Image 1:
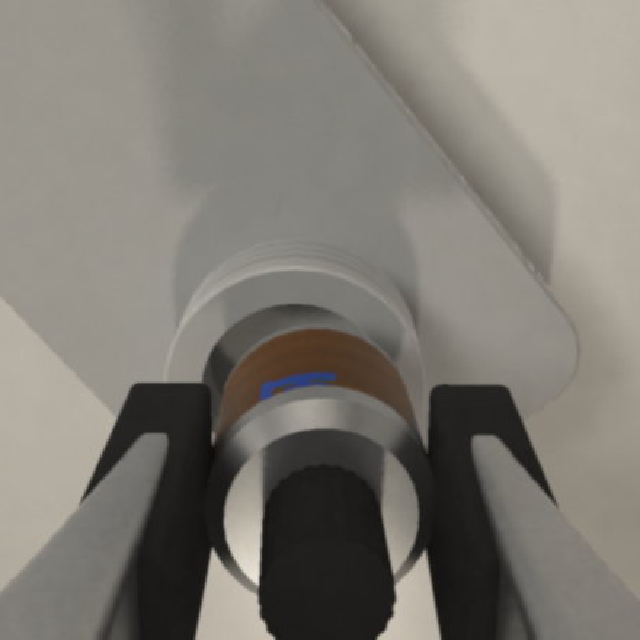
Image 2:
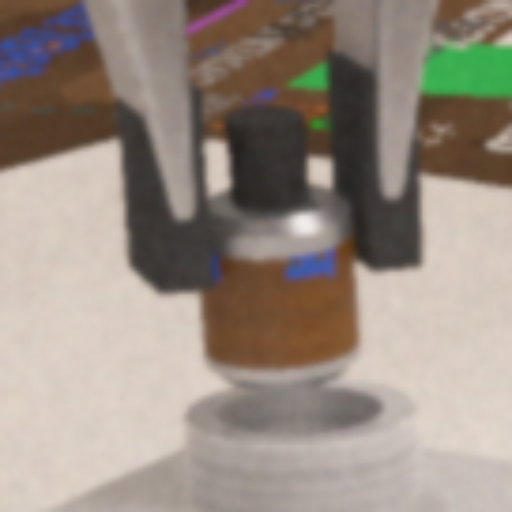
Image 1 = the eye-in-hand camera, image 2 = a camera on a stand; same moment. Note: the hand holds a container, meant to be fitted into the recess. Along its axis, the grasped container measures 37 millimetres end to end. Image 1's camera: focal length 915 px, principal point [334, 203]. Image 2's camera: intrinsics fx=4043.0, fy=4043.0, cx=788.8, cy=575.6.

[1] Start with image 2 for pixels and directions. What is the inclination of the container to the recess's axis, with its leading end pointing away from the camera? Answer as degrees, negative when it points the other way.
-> 3
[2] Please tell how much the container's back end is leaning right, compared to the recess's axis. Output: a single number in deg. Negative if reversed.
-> -1
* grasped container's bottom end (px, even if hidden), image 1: [314, 406]
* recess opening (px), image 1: [295, 392]
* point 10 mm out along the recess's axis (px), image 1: [292, 430]
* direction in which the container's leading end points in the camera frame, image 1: [-0.05, -0.20, 0.98]
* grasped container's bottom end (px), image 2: [283, 369]
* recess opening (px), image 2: [300, 410]
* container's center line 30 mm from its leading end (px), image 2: [268, 164]
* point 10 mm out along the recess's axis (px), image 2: [297, 342]
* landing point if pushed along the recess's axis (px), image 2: [286, 415]
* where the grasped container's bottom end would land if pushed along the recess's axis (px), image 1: [315, 381]
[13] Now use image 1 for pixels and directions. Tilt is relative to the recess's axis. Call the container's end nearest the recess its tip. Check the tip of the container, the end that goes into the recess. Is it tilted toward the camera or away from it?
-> Away from it
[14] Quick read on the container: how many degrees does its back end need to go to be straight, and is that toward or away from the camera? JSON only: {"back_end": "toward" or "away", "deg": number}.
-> {"back_end": "away", "deg": 3}
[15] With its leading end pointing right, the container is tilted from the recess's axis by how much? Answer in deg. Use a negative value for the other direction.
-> -2
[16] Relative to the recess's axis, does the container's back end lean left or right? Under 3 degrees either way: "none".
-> none
